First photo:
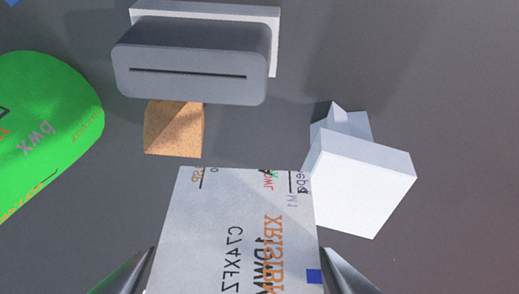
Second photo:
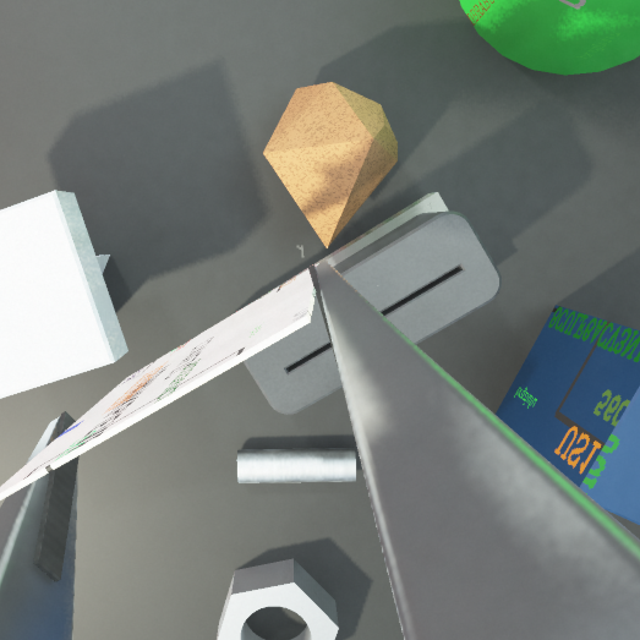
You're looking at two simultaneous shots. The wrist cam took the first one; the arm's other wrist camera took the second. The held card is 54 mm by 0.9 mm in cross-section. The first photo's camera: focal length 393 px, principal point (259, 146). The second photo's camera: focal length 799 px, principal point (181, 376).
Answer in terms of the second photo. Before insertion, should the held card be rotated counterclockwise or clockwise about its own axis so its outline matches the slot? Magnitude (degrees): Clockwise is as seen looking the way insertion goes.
Counterclockwise, 1°
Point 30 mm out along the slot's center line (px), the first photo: (169, 108)
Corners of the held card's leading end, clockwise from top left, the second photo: (131, 374), (314, 265), (316, 269), (133, 377)
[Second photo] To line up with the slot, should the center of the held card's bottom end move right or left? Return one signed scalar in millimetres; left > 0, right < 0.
-39
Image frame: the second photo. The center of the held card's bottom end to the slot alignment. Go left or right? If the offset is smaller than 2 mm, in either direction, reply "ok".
Right
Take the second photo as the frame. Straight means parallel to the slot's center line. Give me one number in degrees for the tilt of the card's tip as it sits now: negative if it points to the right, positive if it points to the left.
-3°
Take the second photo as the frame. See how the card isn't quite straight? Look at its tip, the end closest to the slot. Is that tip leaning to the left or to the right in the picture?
Right
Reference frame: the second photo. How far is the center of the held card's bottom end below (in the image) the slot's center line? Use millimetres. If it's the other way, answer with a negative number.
-3
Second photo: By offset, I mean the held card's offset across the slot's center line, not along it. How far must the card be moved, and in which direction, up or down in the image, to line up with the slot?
3 mm down
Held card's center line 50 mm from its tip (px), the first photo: (236, 273)
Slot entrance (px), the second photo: (372, 320)
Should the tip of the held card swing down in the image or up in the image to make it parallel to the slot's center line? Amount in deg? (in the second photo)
Down, 2°
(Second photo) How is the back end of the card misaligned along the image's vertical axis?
Tilted down
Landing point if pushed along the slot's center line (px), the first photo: (253, 121)
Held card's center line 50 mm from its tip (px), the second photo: (181, 366)
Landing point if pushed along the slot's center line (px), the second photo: (230, 308)
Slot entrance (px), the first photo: (186, 73)
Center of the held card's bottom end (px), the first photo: (245, 169)
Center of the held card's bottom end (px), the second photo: (220, 323)
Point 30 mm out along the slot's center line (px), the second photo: (385, 335)
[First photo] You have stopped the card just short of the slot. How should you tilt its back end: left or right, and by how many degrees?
Left, 4°
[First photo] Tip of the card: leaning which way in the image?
Left
